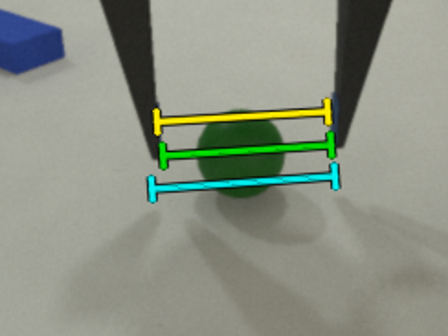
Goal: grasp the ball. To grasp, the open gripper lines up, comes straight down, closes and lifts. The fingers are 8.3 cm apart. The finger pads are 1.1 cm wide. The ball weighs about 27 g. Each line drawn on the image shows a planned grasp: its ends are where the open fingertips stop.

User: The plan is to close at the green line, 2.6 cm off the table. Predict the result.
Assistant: It's held firmly, and lifts cleanly.
